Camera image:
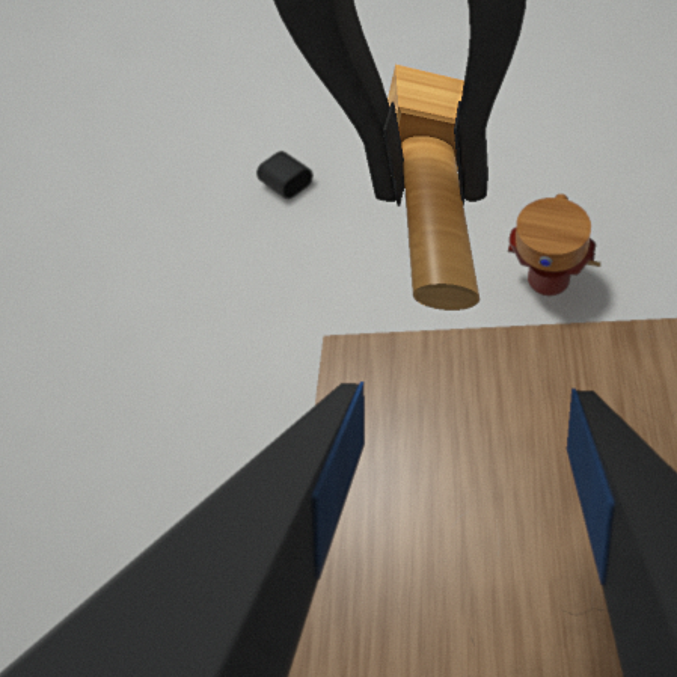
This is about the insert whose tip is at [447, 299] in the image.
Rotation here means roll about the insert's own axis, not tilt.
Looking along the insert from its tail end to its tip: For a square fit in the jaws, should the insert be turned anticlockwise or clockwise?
Clockwise

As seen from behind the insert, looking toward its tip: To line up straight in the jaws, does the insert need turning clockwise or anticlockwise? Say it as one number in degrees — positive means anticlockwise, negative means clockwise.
-21
